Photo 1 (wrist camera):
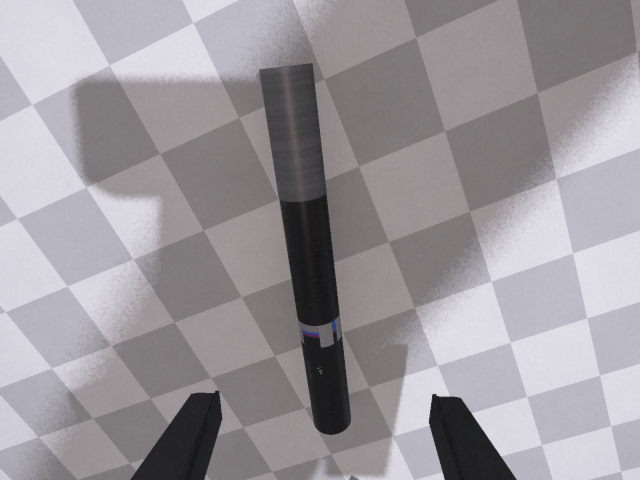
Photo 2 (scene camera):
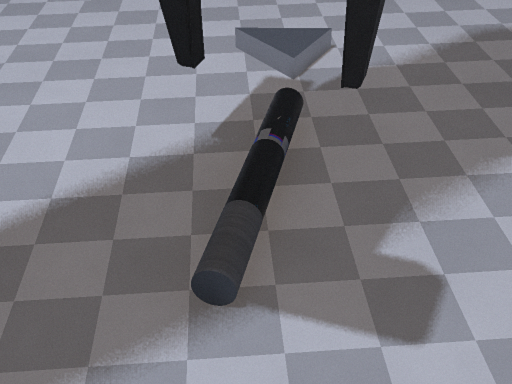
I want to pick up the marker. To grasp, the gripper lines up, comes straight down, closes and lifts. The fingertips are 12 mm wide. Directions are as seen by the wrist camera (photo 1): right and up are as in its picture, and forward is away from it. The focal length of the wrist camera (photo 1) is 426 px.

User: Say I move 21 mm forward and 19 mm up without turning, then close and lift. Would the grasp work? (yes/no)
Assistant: no

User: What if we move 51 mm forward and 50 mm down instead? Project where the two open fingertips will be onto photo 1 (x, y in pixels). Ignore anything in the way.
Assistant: [248, 472] and [399, 475]

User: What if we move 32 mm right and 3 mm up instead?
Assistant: [321, 394] and [532, 397]

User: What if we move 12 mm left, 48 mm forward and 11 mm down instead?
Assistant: [218, 386] and [372, 389]

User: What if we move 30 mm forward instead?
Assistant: [239, 374] and [409, 376]

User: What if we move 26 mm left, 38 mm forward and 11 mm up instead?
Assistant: [178, 342] and [340, 344]

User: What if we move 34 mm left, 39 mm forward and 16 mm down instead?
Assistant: [160, 405] and [322, 407]
